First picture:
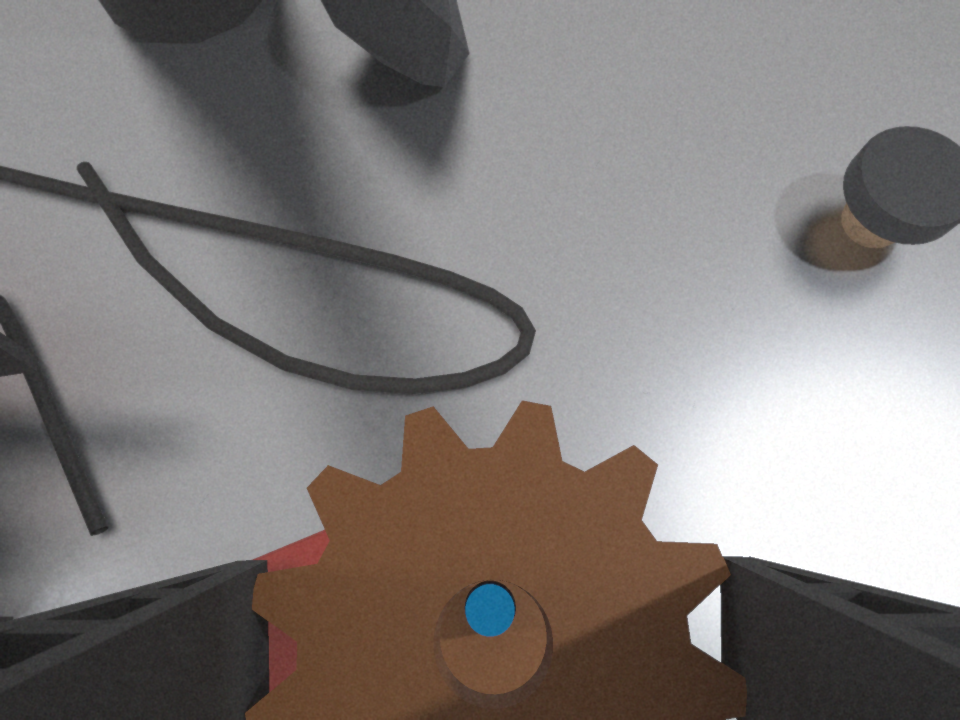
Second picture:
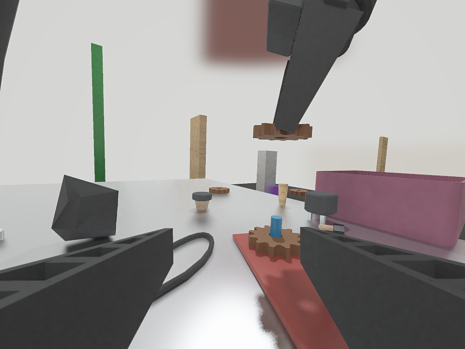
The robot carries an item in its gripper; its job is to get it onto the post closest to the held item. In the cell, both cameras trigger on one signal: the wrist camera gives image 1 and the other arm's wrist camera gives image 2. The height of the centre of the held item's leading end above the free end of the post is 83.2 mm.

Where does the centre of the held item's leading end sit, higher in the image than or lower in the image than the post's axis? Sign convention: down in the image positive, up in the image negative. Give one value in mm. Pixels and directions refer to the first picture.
0.0

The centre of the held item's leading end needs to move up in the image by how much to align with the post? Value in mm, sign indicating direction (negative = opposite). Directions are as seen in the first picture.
0.0
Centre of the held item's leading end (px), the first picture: (493, 635)
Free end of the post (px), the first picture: (490, 610)
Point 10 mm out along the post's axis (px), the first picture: (489, 611)
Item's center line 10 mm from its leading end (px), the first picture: (493, 642)
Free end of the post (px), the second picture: (276, 217)
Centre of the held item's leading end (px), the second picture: (280, 137)
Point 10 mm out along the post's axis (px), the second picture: (277, 207)
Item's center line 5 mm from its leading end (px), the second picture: (281, 132)
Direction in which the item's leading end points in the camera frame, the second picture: [-0.04, 1.00, 0.08]
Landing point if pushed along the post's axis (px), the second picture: (276, 216)
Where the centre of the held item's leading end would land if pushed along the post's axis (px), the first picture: (493, 610)

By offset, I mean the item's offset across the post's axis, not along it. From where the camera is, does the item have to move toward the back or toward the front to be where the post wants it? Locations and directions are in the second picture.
front

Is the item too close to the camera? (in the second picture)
No.
